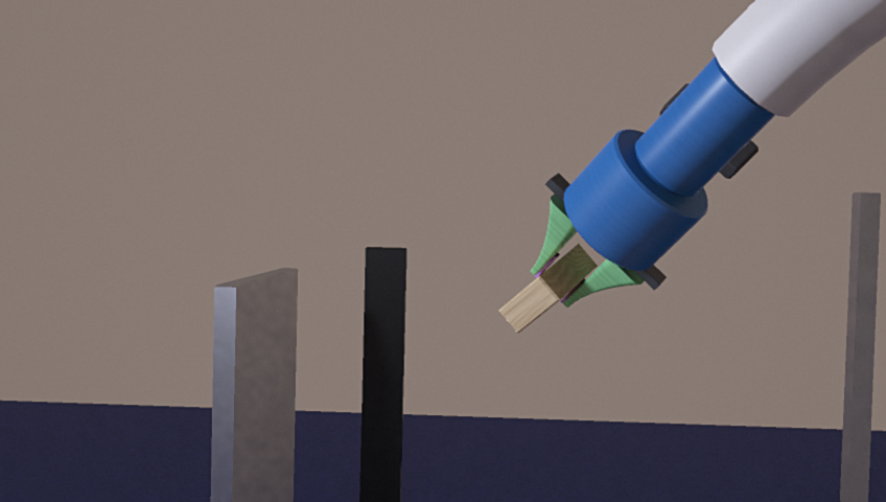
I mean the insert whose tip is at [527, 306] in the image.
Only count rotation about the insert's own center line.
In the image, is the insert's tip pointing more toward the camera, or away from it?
Toward

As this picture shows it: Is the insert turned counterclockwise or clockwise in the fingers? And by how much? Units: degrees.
6 degrees clockwise
